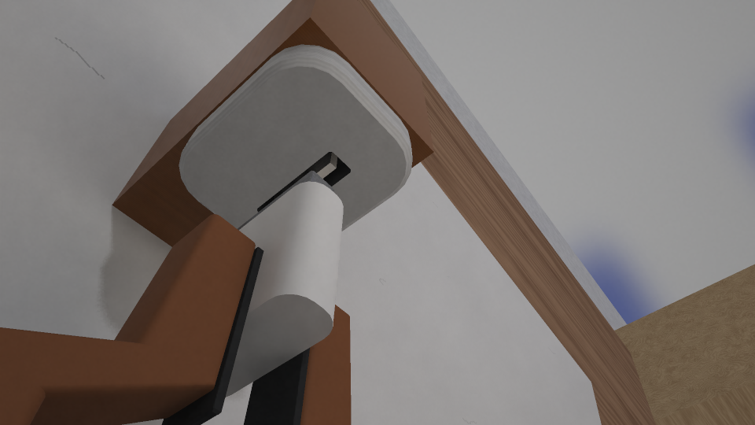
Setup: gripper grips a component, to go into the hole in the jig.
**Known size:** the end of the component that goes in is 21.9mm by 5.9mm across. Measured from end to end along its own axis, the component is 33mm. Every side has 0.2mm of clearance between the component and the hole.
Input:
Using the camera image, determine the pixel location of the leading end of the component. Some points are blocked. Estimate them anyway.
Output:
(282, 211)
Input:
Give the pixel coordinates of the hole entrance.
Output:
(302, 190)
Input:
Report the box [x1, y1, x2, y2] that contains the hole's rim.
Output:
[255, 150, 352, 227]
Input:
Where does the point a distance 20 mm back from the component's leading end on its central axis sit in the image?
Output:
(264, 286)
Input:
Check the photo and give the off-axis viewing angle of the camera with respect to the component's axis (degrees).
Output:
38
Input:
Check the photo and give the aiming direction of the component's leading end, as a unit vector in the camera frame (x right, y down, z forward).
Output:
[0.00, -0.59, 0.80]
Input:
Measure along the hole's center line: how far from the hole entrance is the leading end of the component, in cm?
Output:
1.1 cm
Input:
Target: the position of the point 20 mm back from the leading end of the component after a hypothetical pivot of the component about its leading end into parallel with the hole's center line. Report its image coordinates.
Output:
(264, 286)
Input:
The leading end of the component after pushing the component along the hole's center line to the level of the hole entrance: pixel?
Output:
(290, 178)
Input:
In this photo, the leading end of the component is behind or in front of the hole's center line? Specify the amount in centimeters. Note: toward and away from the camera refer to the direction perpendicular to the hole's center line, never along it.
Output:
0.2 cm in front
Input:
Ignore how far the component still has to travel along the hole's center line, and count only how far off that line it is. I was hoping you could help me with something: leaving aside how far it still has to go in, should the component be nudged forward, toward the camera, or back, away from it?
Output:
back
